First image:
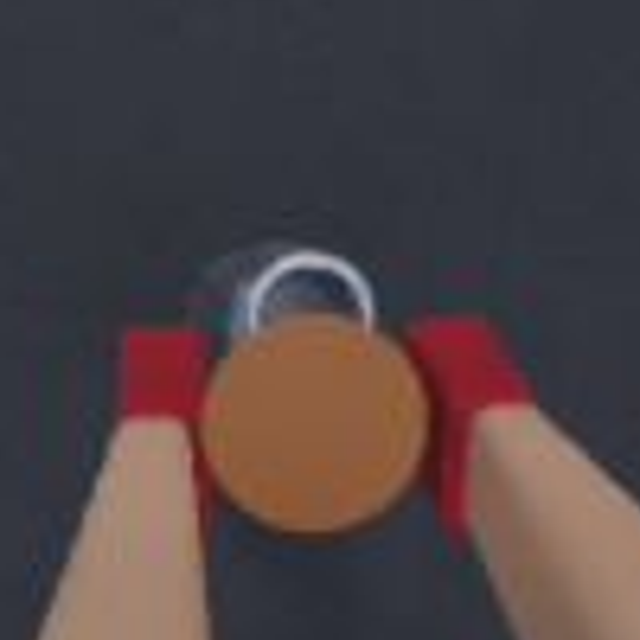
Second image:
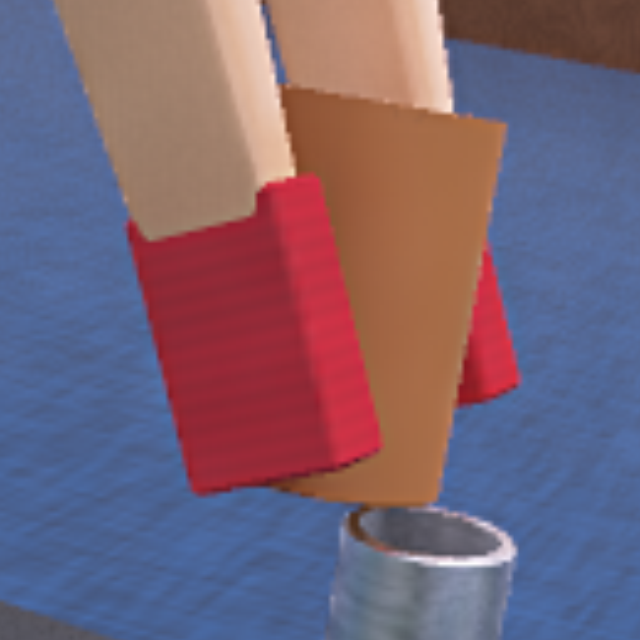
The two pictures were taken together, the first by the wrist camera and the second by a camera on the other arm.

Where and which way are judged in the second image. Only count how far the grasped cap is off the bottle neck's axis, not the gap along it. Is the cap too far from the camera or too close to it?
Too far from the camera, by 4 mm.

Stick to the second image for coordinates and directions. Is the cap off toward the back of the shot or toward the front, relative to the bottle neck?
Toward the back

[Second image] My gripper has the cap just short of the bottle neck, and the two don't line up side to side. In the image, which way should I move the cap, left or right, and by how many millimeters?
Right, 9 mm

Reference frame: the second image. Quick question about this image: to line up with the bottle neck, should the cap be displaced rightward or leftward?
It should be displaced rightward.

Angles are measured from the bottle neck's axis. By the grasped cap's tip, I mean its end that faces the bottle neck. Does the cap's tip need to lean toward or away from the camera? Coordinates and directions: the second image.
It needs to lean away from the camera.

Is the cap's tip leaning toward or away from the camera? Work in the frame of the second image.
It's leaning toward the camera.
